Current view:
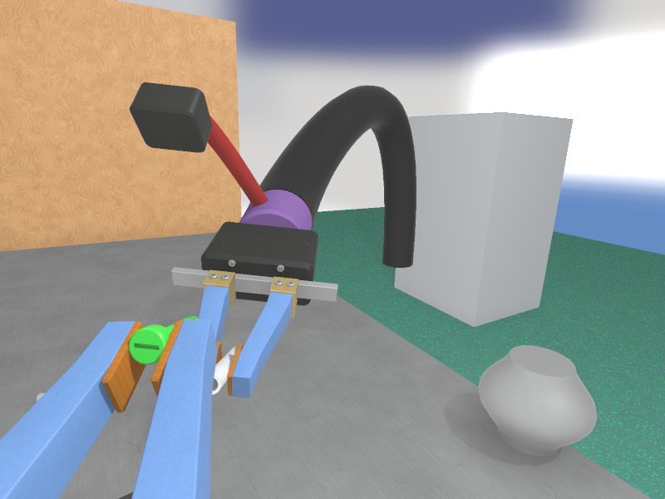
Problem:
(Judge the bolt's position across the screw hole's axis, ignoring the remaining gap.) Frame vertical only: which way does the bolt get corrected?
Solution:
Toward the bottom

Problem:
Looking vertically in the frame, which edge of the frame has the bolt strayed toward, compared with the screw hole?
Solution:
The top edge

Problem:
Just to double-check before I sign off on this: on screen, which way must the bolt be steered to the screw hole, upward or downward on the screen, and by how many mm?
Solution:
Downward, 33.2 mm
